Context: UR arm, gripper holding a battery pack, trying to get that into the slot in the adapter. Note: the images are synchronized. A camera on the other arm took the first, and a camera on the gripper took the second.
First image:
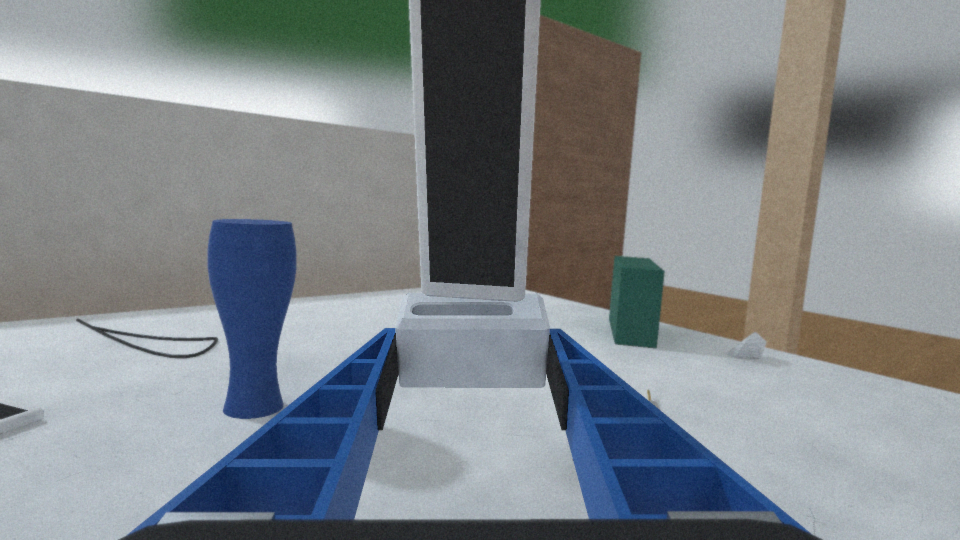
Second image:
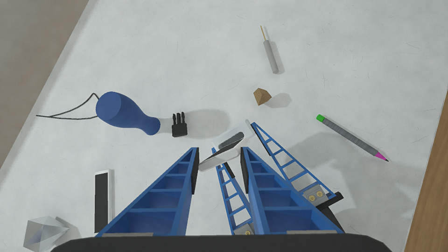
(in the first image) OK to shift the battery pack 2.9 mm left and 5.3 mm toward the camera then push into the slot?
No. That move goes the wrong way. Roll the battery pack 7° counterclockwise, as seen from its back end. Shift the battery pack 2.9 mm left and 5.3 mm away from the camera. Then slide it straight in.
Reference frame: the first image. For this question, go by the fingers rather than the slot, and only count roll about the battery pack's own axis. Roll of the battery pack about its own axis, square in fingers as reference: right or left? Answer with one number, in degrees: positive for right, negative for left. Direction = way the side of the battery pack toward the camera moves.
25
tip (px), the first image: [473, 295]
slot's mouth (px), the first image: [462, 308]
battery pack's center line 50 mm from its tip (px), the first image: [473, 111]
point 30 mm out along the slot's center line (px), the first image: [462, 212]
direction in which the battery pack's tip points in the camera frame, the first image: [-0.01, 0.90, 0.44]
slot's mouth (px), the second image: [231, 141]
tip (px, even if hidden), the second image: [235, 144]
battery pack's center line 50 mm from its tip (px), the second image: [228, 151]
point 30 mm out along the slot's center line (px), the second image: [226, 144]
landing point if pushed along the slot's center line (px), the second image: [236, 144]
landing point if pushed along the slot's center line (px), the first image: [472, 317]
